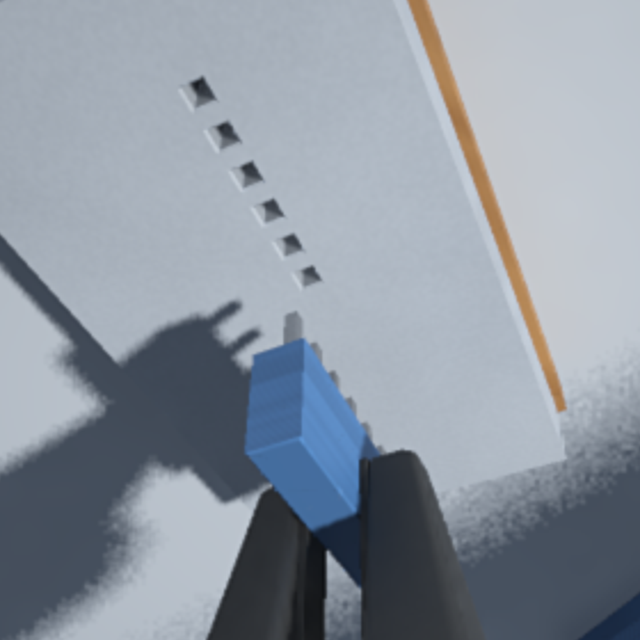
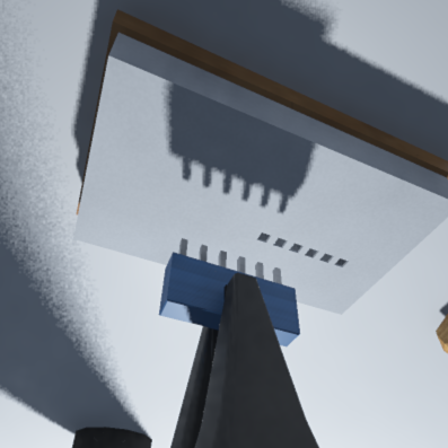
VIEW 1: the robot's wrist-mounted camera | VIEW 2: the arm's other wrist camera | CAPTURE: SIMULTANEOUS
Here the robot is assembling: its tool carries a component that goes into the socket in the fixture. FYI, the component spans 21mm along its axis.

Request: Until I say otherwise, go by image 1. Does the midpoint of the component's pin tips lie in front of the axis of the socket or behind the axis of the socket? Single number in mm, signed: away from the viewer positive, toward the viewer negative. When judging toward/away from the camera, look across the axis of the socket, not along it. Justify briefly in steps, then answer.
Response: Image 1: leading end at (340, 389), socket at (257, 195)
Image 2: leading end at (231, 255), socket at (303, 250)
Let g be the gap along the axis, d the offset away from image 1's camera, and s the offset to the right in image 1
s ≈ 10.7 mm
In image 1 it looks 21.2 mm out along the axis: 0.56 g + 0.83 d - 0.08 s = 21.2
In image 2 it looks -1.7 mm out along the axis: 0.72 g - 0.63 d + 0.29 s = -1.7
Solving: g = 10.4 mm, d = 19.5 mm
Answer: +19.5
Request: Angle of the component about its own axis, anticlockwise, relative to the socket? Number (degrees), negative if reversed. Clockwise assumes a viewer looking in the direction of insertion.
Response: 0
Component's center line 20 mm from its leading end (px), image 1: (340, 522)
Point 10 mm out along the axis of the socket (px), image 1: (252, 250)
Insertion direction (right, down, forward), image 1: [0.00, -0.79, 0.62]
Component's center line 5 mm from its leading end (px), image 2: (231, 270)
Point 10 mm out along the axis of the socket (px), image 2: (307, 277)
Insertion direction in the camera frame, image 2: [0.00, -0.78, 0.62]
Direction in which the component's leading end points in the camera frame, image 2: [0.01, -0.78, 0.62]
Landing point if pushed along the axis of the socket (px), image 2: (231, 227)
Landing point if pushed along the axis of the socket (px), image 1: (340, 331)
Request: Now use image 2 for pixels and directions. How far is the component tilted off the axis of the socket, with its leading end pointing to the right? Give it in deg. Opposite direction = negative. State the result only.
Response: 0
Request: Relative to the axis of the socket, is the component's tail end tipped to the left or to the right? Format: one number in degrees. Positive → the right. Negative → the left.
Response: 0
